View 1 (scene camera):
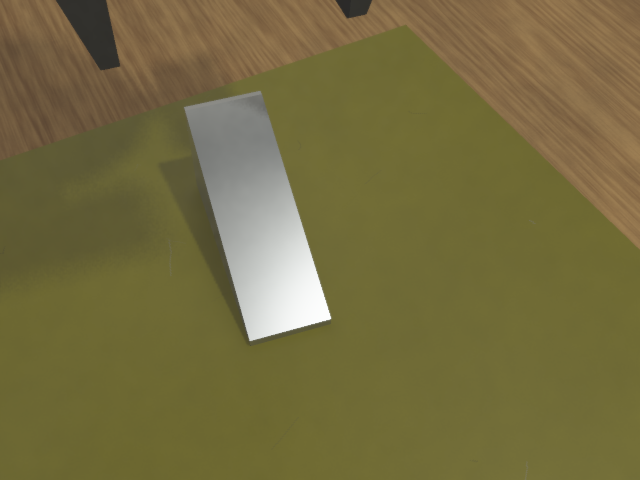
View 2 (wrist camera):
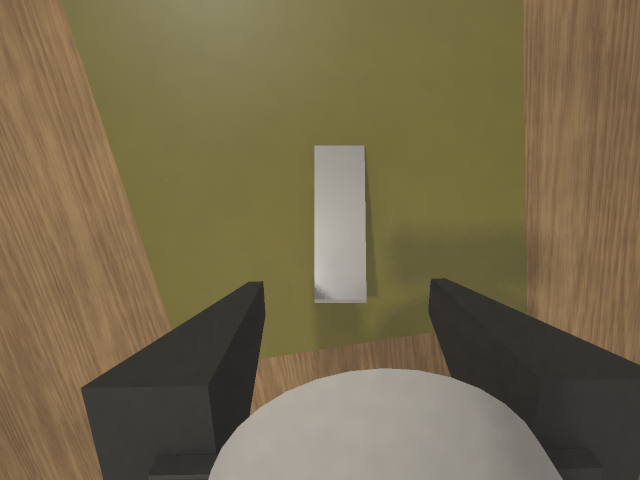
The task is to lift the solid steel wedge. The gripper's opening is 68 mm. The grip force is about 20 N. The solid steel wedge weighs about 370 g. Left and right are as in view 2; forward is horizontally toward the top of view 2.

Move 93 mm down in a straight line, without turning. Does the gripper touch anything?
Yes
